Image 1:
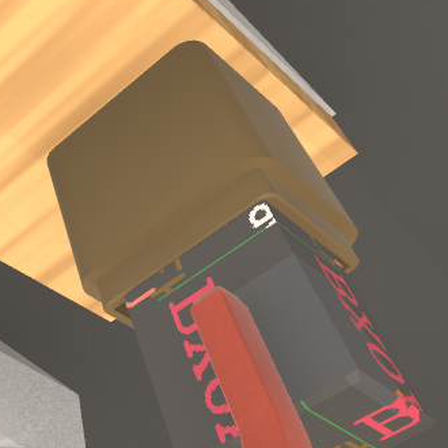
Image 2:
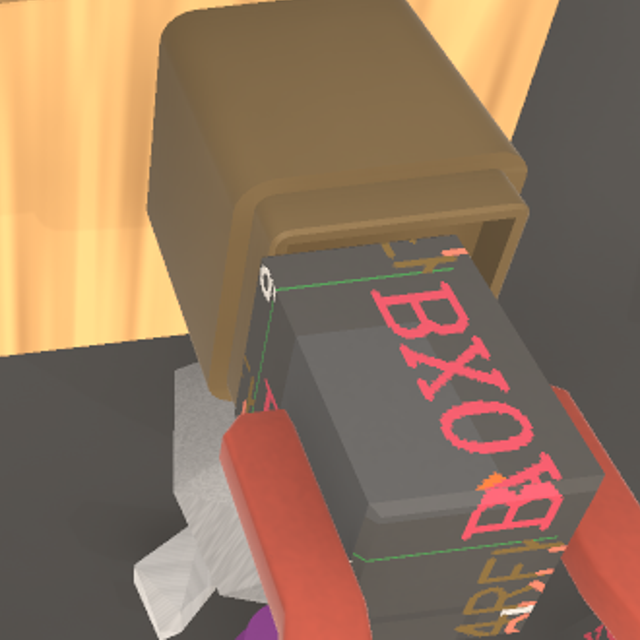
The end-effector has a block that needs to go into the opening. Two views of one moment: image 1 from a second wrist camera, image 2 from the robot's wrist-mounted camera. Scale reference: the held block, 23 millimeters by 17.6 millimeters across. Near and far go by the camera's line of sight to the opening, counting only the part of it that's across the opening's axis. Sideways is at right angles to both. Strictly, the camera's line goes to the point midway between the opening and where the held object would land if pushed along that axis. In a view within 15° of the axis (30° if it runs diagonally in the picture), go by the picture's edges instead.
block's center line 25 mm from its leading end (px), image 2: (448, 562)
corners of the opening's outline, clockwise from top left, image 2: (287, 244), (516, 217), (450, 395), (253, 419)
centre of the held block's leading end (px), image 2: (335, 323)
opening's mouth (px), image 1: (231, 288)
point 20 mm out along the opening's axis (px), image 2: (466, 505)
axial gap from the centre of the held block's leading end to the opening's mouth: 1 mm
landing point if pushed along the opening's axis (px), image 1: (224, 267)
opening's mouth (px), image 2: (375, 326)
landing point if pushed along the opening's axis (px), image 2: (332, 317)
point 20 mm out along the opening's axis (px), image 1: (289, 414)
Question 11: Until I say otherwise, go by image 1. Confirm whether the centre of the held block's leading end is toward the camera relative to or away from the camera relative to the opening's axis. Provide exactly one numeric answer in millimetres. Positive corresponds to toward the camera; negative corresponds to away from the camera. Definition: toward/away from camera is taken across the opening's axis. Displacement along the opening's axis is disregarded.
+5
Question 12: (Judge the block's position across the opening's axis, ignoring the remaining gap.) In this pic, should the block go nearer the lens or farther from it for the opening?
Farther
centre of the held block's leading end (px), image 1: (226, 271)
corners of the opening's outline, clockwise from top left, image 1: (113, 309), (268, 202), (350, 266), (200, 359)
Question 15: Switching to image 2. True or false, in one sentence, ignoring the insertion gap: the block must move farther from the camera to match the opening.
True, it must move farther from the camera.
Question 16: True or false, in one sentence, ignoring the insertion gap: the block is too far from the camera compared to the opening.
False, it is not too far from the camera.
